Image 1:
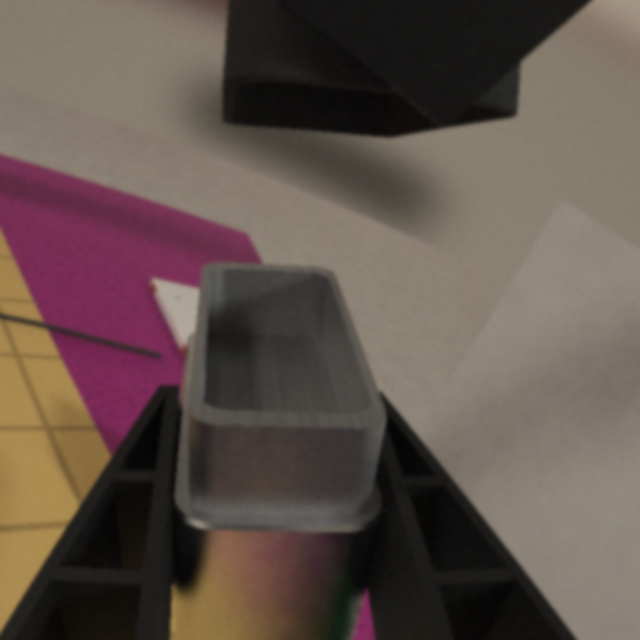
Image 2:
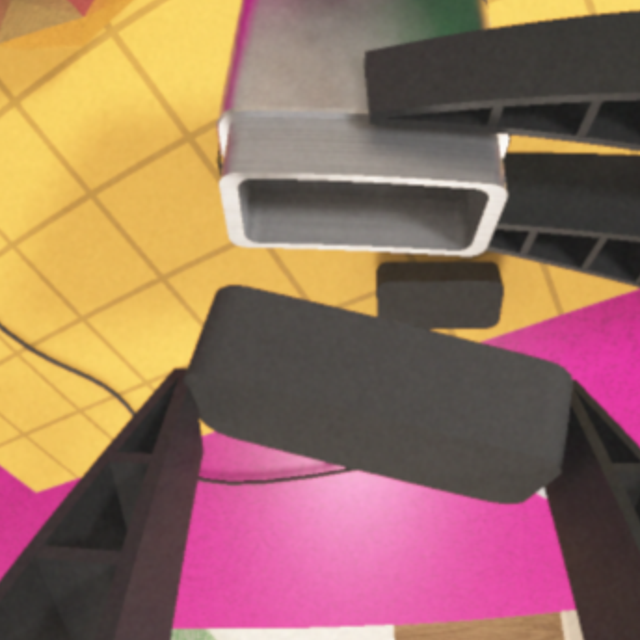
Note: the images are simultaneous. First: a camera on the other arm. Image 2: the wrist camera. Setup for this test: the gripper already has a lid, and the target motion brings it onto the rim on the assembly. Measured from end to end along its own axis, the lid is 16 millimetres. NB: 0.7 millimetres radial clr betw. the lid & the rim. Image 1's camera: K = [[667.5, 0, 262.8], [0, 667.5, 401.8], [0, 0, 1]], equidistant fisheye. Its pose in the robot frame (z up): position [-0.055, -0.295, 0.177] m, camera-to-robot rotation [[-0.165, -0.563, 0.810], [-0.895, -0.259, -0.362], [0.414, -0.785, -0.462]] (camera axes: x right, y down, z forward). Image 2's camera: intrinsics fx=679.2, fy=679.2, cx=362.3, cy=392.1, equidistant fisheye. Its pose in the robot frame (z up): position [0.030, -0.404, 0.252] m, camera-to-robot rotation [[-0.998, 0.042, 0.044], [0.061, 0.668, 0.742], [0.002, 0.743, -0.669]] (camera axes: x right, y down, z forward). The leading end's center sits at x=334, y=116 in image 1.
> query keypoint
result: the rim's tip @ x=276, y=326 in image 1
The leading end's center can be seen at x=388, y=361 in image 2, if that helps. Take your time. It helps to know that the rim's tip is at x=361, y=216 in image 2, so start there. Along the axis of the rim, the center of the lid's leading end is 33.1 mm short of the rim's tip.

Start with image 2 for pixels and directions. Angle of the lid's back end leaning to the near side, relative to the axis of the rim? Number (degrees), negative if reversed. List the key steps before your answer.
Leading end at x=388, y=361
10 mm back along its center line: x=374, y=415
If it were straight, that would be at x=388, y=418
The difference has a component of 0.7 px to the near side
At about 2.02 px/mm, that's 0.7 / 2.02 = 0.3 mm
Its back end leans asin(0.3 / 10) = 2° that way, so its leading end points to the far side
Answer: 2
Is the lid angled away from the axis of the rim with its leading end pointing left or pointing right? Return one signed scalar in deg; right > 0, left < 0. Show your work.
Leading end at x=388, y=361
10 mm back along its center line: x=374, y=415
If it were straight, that would be at x=388, y=418
The difference has a component of 14.0 px left
At about 6.18 px/mm, that's 14.0 / 6.18 = 2.3 mm
Its back end leans asin(2.3 / 10) = 13° that way, so its leading end points right
Answer: 13
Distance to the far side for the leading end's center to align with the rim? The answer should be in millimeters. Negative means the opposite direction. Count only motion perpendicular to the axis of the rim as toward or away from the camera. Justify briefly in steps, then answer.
Image 2: leading end at x=388, y=361, rim at x=361, y=216
Image 1: leading end at x=334, y=116, rim at x=276, y=326
Let g be the gap along the axis, d the offset away from image 2's camera, and s the offset to the right in image 2
s ≈ 4.7 mm
In image 2 it looks 24.1 mm out along the axis: 0.81 g + 0.59 d - 0.01 s = 24.1
In image 1 it looks 5.3 mm across the axis (right is positive): -0.98 d + 0.18 s = 5.3
Solving: g = 33.1 mm, d = -4.5 mm
Answer: 4.5
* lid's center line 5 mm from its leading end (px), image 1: x=337, y=80
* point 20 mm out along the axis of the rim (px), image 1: x=287, y=200
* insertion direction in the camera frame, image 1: [-0.06, 0.84, 0.54]
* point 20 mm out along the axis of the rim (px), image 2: x=361, y=305
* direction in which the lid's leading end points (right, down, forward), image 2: [0.23, -0.90, 0.38]
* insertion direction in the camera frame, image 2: [0.00, -0.93, 0.36]
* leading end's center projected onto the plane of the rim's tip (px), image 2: x=385, y=202
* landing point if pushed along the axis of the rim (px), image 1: x=311, y=340
